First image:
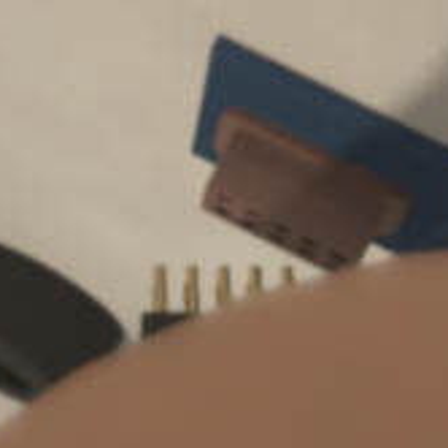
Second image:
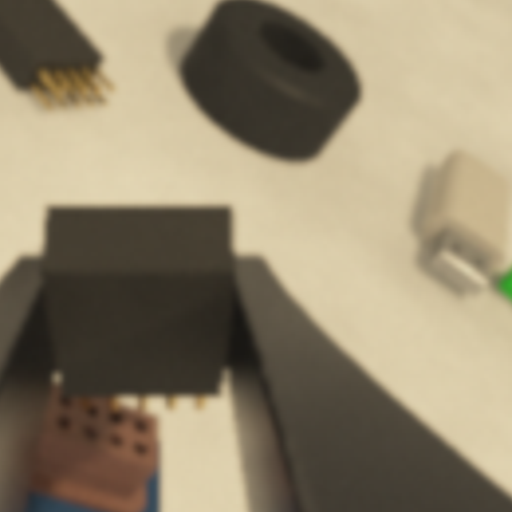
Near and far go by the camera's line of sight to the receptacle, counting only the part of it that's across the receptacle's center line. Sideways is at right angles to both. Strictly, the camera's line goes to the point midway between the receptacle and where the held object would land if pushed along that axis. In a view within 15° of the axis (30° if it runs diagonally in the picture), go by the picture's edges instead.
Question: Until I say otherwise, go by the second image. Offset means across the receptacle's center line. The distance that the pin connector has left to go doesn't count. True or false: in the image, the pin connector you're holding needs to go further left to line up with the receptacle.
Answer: True

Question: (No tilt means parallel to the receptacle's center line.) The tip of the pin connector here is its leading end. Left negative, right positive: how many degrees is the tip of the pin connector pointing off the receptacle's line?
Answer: 17°

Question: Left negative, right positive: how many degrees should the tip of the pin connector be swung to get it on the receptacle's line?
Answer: -17°

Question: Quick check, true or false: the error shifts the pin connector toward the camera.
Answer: False

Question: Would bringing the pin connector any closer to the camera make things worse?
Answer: No

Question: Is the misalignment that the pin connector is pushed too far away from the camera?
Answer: Yes

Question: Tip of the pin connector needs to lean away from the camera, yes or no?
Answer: No

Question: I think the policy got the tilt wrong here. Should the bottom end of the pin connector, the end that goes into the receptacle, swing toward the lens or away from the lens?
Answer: toward

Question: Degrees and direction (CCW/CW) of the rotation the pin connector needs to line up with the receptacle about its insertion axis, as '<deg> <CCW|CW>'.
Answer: 4 CW

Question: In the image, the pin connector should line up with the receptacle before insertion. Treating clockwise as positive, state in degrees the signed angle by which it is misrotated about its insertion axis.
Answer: -4°

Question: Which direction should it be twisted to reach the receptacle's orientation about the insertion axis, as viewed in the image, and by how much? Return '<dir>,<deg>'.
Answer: clockwise,4
